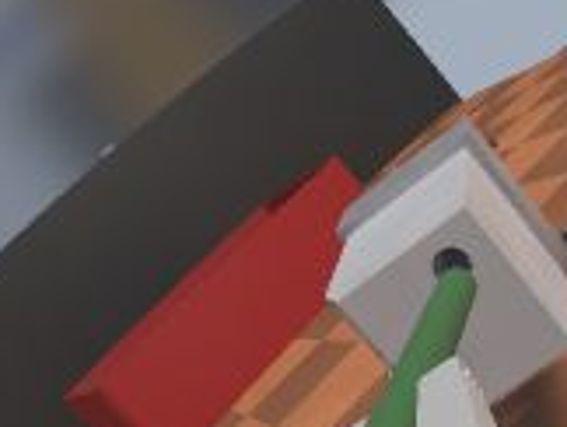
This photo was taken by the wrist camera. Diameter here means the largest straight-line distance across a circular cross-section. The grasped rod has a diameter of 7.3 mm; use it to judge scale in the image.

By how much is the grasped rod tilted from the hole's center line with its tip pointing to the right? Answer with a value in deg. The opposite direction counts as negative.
8

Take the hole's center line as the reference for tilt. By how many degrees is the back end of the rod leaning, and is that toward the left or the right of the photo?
8°, toward the left.

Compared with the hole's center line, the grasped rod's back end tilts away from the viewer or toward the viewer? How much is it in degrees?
toward, 1 degree

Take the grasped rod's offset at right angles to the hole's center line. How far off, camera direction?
1 mm too far from the camera.

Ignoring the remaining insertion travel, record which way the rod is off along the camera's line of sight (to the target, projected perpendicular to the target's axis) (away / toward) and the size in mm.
Away, 1 mm

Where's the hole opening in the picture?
(451,266)

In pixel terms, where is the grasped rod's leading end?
(457,287)

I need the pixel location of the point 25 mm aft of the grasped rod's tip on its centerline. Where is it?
(434,341)

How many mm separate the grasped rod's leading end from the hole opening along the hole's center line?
8 mm

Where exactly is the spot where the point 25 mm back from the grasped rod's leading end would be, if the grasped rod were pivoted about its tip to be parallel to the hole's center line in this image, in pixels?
(456,345)

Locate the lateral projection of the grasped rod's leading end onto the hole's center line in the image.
(451,281)

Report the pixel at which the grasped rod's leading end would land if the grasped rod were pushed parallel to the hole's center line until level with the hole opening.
(457,272)
